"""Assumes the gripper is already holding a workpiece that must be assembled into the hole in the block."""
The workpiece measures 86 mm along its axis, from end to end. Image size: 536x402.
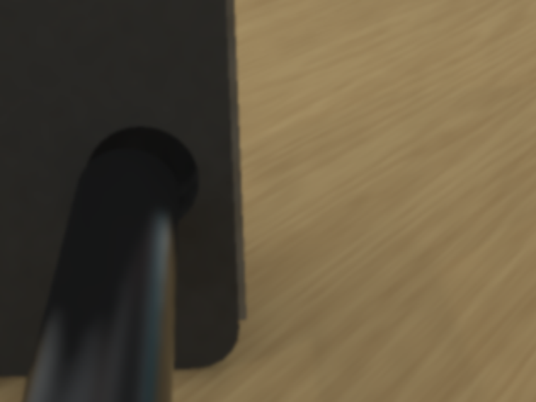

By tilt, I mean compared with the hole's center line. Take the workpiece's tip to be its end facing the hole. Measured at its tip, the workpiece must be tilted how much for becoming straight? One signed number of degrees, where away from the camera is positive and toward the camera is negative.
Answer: +3°

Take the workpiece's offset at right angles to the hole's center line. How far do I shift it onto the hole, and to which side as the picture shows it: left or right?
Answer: 2.0 mm to the right

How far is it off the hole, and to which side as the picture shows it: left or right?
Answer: 2.0 mm to the left

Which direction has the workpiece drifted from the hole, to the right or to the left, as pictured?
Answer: It has drifted to the left.

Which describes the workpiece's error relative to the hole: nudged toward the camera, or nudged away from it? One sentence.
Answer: It's nudged away from the camera.

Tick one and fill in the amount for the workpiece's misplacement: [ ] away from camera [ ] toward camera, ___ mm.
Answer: Away from camera, 2.6 mm

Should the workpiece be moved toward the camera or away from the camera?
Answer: toward the camera
